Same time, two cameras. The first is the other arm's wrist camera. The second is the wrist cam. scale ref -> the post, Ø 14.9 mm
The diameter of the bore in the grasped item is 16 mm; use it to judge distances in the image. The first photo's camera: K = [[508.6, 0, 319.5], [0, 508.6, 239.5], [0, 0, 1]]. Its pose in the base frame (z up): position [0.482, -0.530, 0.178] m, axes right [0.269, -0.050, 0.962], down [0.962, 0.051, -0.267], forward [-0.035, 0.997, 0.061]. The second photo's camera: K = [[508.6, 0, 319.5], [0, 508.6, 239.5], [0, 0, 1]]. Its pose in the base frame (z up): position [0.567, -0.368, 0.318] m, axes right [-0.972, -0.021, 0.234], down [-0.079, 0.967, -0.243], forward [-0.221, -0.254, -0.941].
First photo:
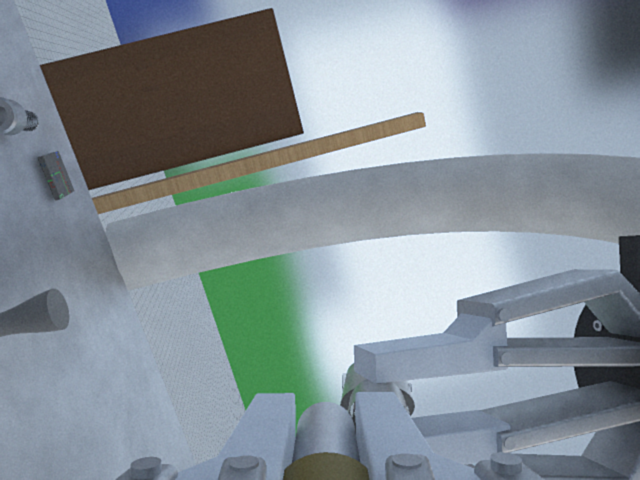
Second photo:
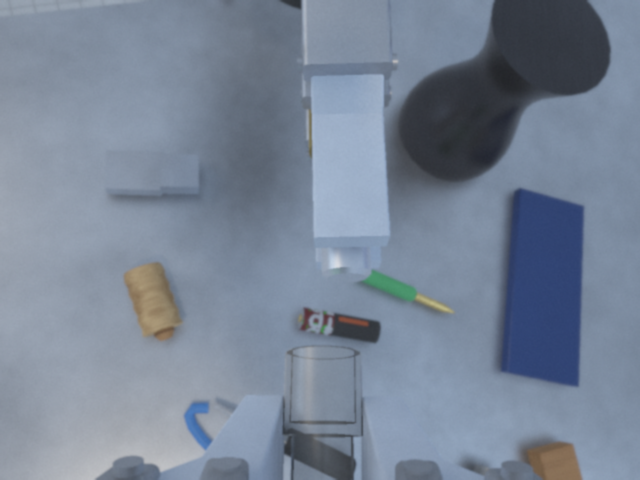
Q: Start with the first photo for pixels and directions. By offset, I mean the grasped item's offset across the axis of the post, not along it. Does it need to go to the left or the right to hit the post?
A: left
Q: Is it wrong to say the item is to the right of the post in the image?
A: No
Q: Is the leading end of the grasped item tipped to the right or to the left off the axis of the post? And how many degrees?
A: Left, 5°
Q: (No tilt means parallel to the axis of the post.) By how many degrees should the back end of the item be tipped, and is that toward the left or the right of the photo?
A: 5°, toward the left.
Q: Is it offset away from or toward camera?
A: Away
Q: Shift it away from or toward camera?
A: Toward
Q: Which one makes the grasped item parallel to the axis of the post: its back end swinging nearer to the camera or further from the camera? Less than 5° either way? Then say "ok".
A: ok
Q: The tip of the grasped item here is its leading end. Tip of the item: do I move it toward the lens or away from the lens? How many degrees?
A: Away from the lens, 2°
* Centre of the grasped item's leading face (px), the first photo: (378, 424)
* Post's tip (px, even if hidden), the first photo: (325, 428)
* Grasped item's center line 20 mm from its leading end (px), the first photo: (377, 405)
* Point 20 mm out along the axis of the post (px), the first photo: (325, 404)
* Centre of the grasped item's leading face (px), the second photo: (323, 352)
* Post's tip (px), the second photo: (346, 278)
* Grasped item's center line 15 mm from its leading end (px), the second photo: (322, 415)
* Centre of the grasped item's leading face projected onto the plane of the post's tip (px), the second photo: (321, 264)
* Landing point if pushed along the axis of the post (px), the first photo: (387, 455)
